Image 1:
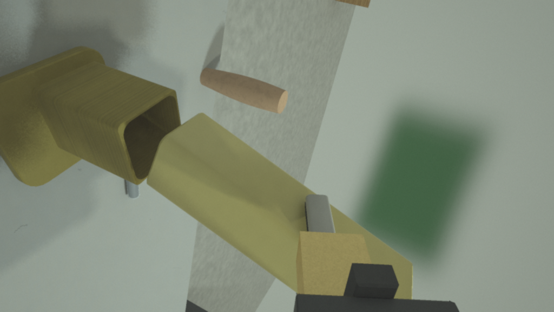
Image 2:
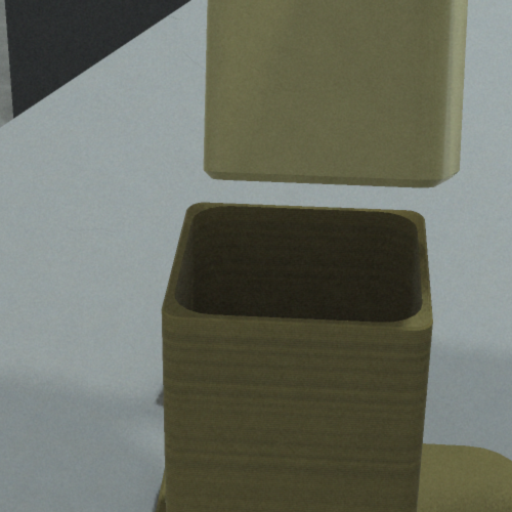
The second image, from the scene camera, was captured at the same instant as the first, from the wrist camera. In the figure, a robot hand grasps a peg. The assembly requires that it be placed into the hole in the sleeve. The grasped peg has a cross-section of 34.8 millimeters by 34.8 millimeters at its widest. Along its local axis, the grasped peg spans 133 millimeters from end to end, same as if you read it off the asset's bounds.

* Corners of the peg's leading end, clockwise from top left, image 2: [205, 179], [256, 169], [453, 176], [432, 188]
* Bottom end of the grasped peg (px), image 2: [336, 177]
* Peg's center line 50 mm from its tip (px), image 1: [254, 204]
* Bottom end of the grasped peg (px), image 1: [174, 146]
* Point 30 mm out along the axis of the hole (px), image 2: [306, 83]
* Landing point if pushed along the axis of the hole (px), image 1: [148, 135]
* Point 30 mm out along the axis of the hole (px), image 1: [202, 156]
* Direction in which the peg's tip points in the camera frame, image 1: [-0.81, -0.58, 0.01]
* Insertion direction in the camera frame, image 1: [-0.90, -0.34, 0.28]
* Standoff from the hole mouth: 16.8 mm
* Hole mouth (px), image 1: [156, 137]
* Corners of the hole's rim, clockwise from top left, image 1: [120, 127], [174, 91], [183, 144], [138, 184]
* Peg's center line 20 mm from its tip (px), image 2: [341, 44]
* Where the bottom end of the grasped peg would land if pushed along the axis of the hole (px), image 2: [331, 275]
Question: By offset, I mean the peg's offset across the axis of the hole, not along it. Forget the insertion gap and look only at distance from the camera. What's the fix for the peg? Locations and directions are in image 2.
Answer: Move it away from the camera.
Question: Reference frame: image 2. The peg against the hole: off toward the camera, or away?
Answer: toward the camera
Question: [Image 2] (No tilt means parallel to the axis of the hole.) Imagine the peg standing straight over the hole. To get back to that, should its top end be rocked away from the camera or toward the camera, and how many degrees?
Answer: Toward the camera, 21 degrees.
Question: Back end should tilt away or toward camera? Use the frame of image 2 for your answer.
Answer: toward
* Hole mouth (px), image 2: [300, 259]
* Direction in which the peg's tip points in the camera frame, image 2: [-0.02, 0.99, 0.15]
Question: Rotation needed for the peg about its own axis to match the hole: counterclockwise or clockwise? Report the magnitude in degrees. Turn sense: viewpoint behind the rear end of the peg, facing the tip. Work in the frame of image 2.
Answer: Counterclockwise, 10°
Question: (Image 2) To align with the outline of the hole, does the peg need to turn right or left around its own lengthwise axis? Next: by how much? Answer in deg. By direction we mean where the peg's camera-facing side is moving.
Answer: Right, 10°
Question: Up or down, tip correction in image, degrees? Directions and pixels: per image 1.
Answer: Down 13°
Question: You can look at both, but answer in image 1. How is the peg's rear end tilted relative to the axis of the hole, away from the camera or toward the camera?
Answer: Away
